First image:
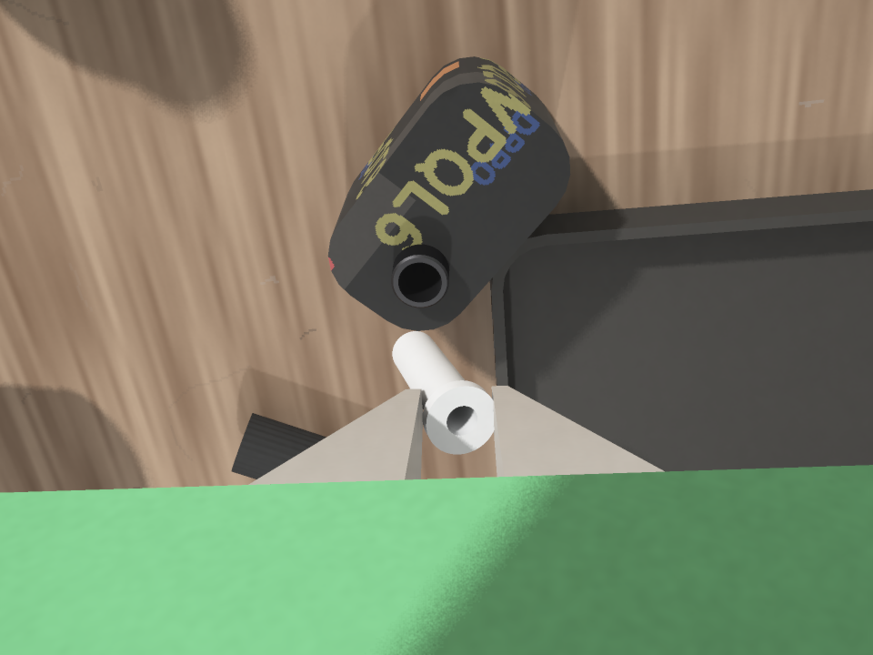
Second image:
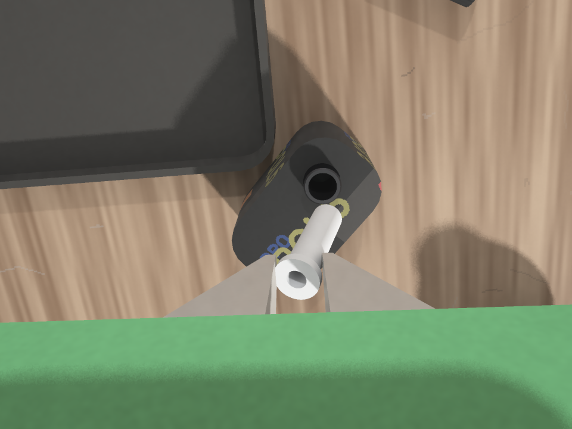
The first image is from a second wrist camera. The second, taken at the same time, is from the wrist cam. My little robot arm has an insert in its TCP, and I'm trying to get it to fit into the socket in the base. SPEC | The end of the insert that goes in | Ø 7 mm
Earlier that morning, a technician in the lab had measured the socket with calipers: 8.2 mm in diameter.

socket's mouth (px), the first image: (420, 282)
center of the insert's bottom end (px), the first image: (414, 352)
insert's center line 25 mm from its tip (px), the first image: (459, 416)
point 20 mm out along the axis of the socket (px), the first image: (415, 332)
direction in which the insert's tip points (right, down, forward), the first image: [-0.26, -0.30, 0.92]
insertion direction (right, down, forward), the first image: [0.02, -0.46, 0.89]
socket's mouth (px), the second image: (322, 186)
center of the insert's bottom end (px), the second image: (327, 217)
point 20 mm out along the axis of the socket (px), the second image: (326, 209)
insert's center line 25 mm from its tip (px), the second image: (298, 276)
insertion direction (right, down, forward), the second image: [0.02, -0.33, 0.94]
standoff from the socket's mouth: 26 mm
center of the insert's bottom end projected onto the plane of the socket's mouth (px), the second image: (322, 186)
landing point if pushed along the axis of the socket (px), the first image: (420, 283)

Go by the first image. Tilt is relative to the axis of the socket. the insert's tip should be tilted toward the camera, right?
yes

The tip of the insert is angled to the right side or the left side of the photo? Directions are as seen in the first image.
It is angled to the left side.

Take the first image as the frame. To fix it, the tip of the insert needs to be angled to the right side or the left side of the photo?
It needs to be angled to the right side.
